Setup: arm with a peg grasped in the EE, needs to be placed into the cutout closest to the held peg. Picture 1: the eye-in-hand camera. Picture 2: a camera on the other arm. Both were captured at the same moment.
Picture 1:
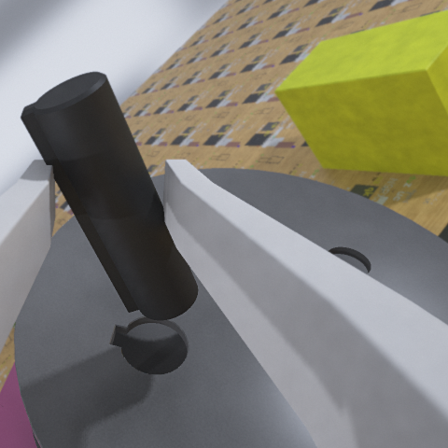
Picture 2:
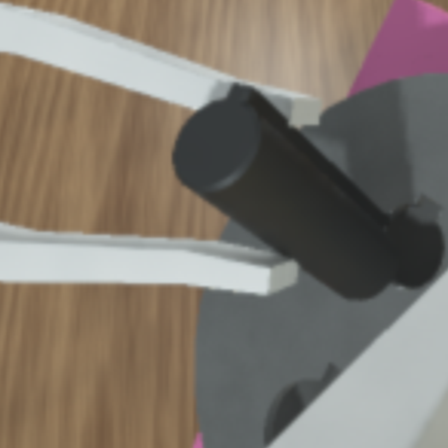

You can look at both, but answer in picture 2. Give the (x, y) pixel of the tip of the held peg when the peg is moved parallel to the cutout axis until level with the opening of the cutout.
(410, 264)
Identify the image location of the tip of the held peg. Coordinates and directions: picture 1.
(168, 297)
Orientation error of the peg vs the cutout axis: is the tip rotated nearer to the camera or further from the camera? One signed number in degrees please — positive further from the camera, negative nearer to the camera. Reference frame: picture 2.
11
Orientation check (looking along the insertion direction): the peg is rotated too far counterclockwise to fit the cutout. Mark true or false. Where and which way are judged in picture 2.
True
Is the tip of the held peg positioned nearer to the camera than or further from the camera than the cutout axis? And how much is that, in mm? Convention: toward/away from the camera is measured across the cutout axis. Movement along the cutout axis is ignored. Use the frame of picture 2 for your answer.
Nearer, 1.3 mm
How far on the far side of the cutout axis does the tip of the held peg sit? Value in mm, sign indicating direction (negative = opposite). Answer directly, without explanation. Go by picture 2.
-1.3
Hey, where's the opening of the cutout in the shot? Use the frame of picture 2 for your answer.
(407, 247)
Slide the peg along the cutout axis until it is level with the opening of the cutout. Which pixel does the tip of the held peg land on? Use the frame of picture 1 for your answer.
(165, 337)
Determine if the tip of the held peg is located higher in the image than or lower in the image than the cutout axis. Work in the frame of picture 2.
Lower
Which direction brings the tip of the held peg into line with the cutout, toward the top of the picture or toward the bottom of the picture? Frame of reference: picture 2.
Up
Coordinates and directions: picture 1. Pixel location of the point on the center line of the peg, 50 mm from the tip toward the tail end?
(117, 193)
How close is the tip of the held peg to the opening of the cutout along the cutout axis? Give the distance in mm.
25.8 mm
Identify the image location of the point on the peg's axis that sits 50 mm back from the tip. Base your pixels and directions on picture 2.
(288, 203)
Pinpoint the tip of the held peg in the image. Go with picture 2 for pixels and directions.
(363, 264)
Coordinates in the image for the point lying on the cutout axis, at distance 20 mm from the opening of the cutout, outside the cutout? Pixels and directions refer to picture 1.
(154, 312)
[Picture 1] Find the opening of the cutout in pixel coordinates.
(154, 343)
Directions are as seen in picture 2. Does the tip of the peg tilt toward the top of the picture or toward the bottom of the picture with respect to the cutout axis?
Down
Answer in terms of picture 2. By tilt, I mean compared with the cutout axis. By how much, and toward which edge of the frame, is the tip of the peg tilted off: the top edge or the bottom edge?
18° toward the bottom edge
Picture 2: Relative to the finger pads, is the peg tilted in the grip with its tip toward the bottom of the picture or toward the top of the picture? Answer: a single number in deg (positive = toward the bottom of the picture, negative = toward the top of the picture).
24
